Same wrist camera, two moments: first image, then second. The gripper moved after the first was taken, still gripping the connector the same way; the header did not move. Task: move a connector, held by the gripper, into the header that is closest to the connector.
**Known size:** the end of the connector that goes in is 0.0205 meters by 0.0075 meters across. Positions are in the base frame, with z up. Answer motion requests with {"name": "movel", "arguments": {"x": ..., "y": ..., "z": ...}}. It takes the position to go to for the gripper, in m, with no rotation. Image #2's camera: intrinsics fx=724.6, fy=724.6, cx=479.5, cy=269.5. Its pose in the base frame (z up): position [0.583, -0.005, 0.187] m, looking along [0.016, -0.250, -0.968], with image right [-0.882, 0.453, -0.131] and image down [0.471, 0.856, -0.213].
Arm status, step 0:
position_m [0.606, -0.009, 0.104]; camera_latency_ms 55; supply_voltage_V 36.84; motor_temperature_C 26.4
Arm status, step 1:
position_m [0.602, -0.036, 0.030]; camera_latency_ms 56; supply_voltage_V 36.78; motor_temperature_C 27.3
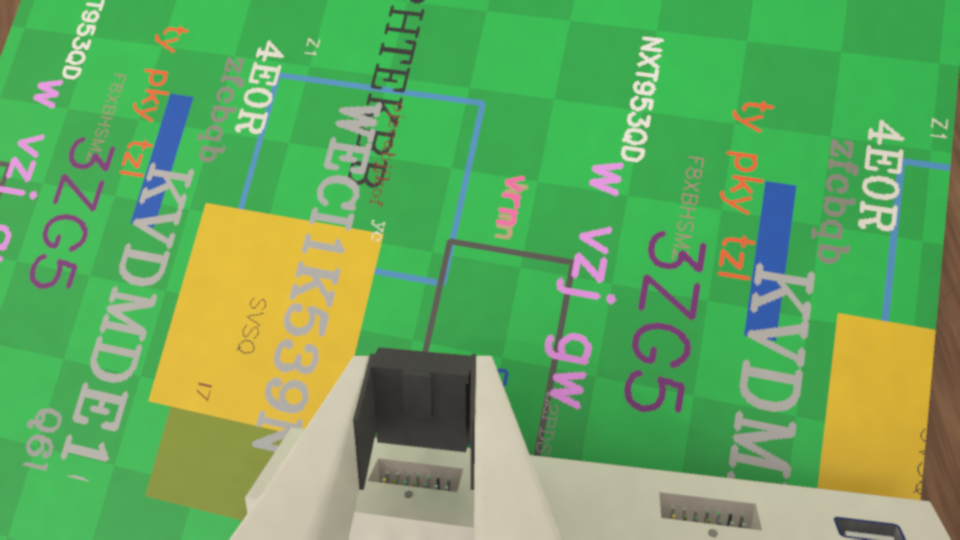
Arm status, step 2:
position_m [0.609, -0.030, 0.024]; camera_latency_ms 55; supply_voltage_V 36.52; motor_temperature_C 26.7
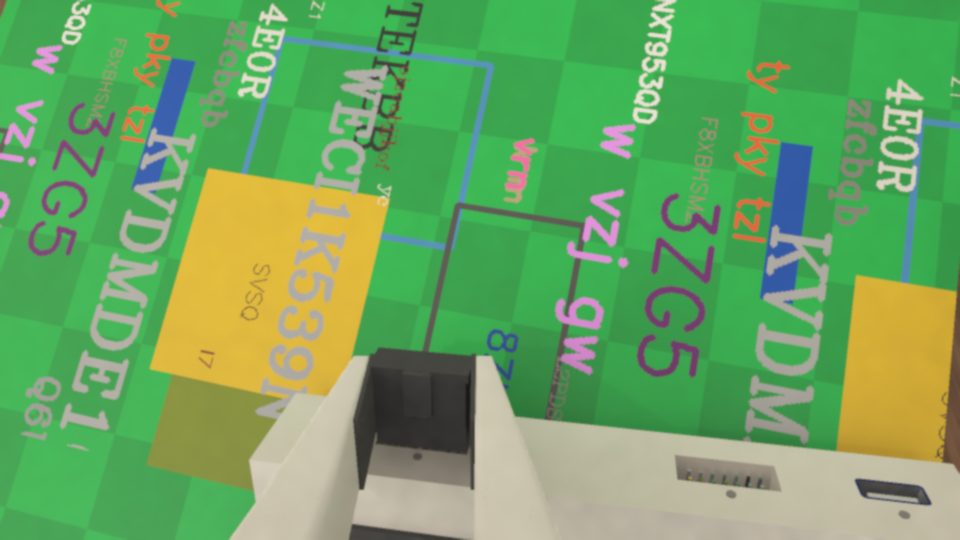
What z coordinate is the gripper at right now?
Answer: 0.024

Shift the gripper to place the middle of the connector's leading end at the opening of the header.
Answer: {"name": "movel", "arguments": {"x": 0.609, "y": -0.030, "z": 0.024}}
